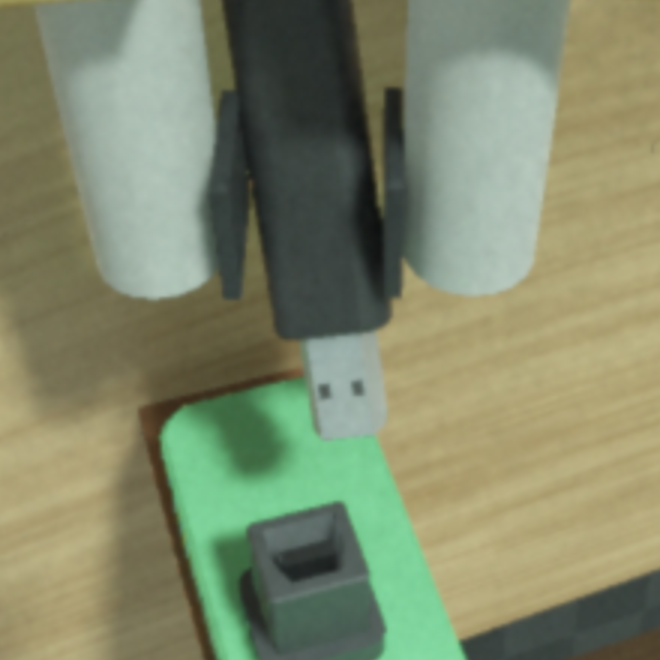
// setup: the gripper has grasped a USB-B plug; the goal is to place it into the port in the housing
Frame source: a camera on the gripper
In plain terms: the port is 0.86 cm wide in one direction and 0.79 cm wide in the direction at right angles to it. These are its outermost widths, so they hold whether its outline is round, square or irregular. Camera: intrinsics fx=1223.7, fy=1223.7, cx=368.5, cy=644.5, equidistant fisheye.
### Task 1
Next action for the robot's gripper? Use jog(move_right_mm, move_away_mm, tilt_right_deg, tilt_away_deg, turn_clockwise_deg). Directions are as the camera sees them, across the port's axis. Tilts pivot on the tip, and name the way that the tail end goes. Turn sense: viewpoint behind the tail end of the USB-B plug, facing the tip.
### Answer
jog(-5.3, -7.2, 6, -30, -18)
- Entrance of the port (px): (307, 548)
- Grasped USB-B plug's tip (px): (350, 426)
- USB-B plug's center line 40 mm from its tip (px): (297, 62)
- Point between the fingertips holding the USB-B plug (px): (314, 247)
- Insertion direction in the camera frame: [-0.01, 0.47, 0.88]
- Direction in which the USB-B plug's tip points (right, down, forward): [0.13, 0.84, 0.52]
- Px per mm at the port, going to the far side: 7.3
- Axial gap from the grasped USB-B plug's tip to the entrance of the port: 13 mm
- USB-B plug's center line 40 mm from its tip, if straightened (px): (347, 138)
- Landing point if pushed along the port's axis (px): (350, 496)
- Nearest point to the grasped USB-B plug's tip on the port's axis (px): (302, 481)
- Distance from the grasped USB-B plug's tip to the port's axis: 9 mm
